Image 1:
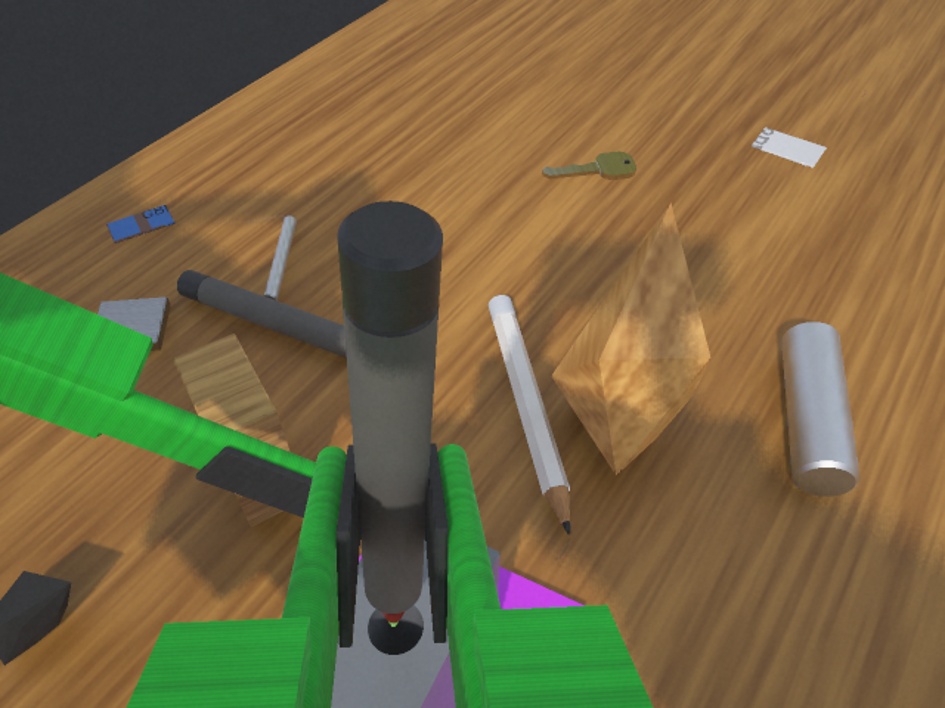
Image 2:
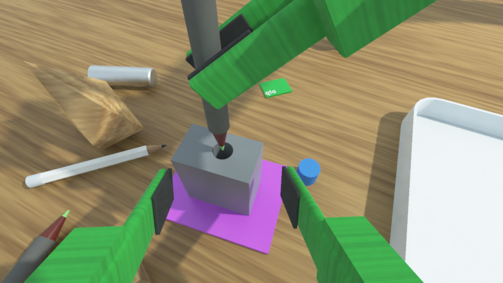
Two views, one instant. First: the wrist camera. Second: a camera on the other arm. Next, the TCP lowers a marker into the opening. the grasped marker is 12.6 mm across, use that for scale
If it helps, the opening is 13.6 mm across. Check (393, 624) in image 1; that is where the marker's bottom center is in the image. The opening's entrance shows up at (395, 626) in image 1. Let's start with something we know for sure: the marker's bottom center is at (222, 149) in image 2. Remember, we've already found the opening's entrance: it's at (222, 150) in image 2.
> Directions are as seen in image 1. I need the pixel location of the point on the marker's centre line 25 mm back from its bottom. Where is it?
(393, 580)
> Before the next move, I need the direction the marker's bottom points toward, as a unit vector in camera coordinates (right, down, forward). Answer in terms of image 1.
[-0.08, 0.65, 0.76]
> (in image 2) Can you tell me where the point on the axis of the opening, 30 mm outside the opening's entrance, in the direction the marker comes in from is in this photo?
(217, 121)
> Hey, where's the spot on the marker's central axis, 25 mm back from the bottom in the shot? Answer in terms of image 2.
(218, 122)
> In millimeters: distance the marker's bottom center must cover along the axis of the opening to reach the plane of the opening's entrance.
1.6 mm
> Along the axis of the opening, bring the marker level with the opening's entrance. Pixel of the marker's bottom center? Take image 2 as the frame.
(222, 151)
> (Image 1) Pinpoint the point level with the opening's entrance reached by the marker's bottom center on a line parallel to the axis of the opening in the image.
(394, 626)
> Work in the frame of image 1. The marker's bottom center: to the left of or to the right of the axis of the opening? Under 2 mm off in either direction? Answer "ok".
ok
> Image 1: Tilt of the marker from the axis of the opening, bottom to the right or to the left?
left
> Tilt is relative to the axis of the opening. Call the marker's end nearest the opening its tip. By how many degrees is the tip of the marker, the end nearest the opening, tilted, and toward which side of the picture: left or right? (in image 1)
4° to the left
